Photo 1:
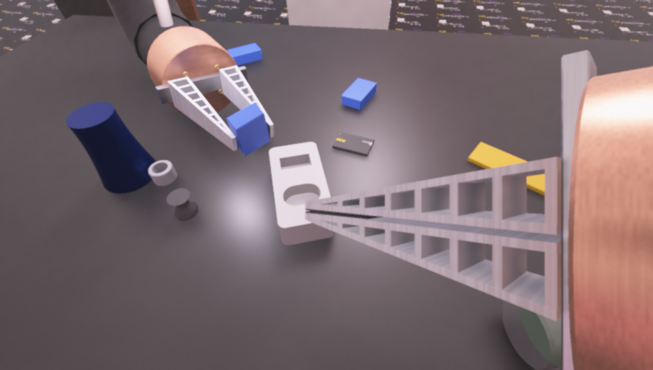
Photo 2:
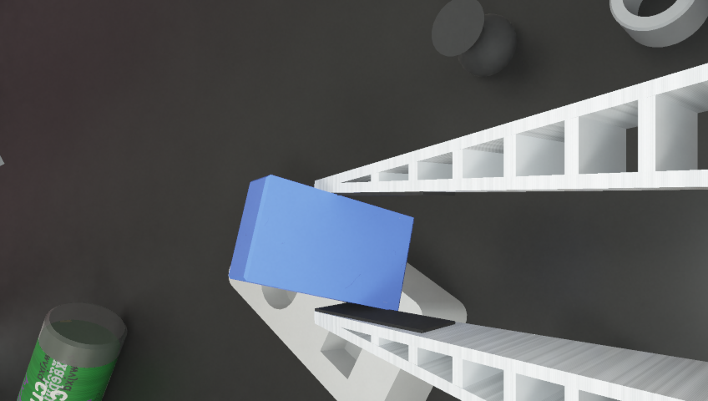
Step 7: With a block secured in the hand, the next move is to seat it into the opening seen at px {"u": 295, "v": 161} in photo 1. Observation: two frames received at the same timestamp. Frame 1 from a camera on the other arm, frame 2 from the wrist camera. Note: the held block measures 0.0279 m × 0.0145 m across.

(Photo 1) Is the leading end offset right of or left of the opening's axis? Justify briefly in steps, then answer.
Leading end at (254, 143), opening at (295, 161)
Gap along the axis ≈ 16.4 mm
Pushed straight in, it lands at (257, 155)
Its miss has a component of 36.3 px left
Scale that way ≈ 1.02 px/mm
Offset = 36.3 / 1.02 = 35.6 mm
Answer: Left

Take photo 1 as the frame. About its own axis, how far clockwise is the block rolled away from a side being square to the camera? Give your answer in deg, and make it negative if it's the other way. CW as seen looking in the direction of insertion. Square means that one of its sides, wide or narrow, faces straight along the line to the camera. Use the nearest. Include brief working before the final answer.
Across its leading end, its midline runs from (242, 150) to (265, 136)
Square to the camera, that would run from (240, 147) to (267, 139)
So it's rolled about 18° counterclockwise
Answer: -18

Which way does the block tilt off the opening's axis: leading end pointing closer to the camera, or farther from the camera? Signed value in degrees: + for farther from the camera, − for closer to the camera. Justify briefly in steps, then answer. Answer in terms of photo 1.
If it were straight, the block would be seen about 51° from end-on
It's seen about 30° from end-on
Its back end leans 51 - 30 = 21° closer to the camera, so its leading end points farther from the camera
Answer: 21

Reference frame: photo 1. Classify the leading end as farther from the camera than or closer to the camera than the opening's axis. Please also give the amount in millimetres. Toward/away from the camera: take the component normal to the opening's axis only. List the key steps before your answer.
Photo 1: leading end at (254, 143), opening at (295, 161)
Photo 2: leading end at (394, 264), opening at (349, 330)
Let g be the gap along the axis, d the offset away from photo 1's camera, and s the offset to the right in photo 1
s ≈ -35.6 mm
In photo 1 it looks 22.4 mm out along the axis: 0.72 g + 0.69 d + 0.05 s = 22.4
In photo 2 it looks -14.9 mm out along the axis: 0.68 g - 0.6 d + 0.43 s = -14.9
Solving: g = 16.4 mm, d = 17.9 mm
Answer: 17.9 mm farther

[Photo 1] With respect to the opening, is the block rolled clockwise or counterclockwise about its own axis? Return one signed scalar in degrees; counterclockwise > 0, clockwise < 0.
27
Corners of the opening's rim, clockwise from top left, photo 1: (279, 158), (309, 153), (311, 164), (281, 169)
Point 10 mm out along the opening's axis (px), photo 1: (294, 153)
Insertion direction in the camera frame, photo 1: [0.03, 0.67, 0.74]
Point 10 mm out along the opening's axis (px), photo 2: (330, 331)
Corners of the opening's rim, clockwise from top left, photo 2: (351, 281), (382, 307), (347, 379), (320, 351)
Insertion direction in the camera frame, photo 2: [0.67, 0.12, 0.73]
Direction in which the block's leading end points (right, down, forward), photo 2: [0.85, 0.26, 0.45]
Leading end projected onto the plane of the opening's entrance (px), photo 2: (425, 265)

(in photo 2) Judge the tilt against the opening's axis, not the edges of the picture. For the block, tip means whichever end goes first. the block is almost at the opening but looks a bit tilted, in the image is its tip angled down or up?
its tip is angled down.

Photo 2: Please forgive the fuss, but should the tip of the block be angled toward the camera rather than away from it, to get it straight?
No

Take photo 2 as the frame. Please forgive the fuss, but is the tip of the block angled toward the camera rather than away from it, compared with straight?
Yes
